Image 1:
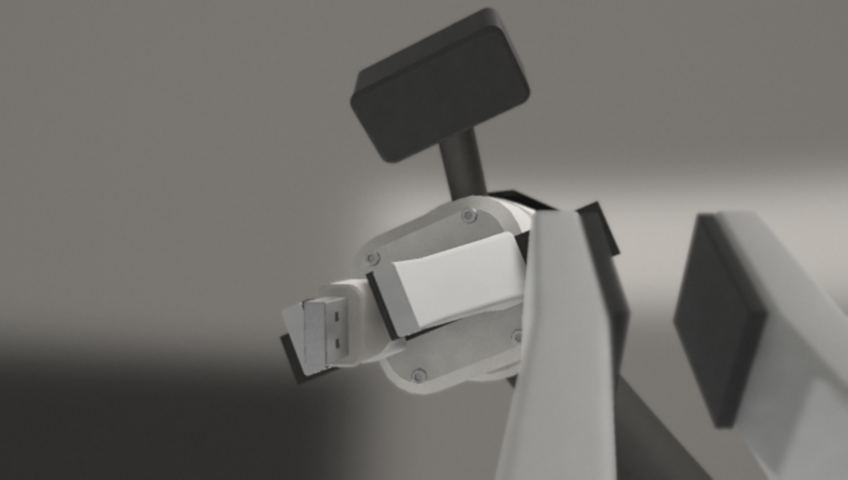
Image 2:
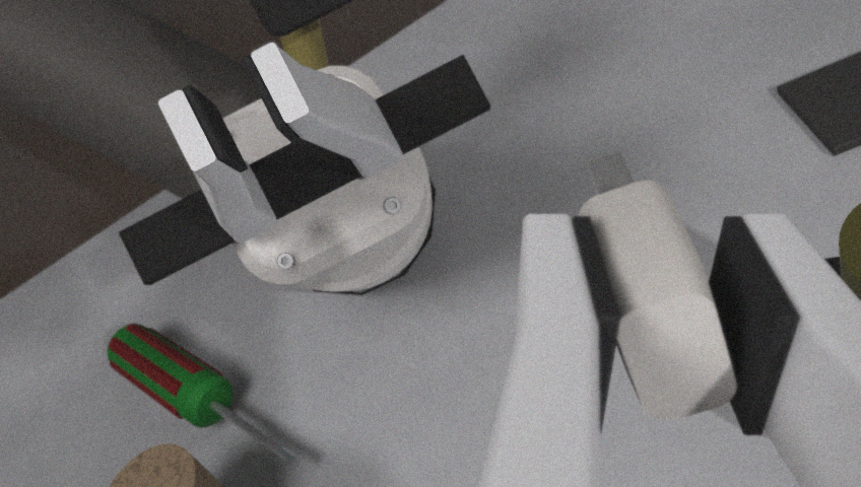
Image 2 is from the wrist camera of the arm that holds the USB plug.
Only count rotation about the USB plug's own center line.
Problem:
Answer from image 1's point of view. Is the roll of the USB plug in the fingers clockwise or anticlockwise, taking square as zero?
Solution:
clockwise
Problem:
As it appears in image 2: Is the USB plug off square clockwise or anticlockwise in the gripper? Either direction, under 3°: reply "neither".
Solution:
anticlockwise
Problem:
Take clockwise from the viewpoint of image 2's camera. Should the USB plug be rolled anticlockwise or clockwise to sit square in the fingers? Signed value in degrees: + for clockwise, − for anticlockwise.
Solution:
22
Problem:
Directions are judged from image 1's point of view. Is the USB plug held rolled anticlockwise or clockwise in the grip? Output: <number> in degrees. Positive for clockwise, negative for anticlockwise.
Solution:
22
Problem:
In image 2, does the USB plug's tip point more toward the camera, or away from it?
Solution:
away
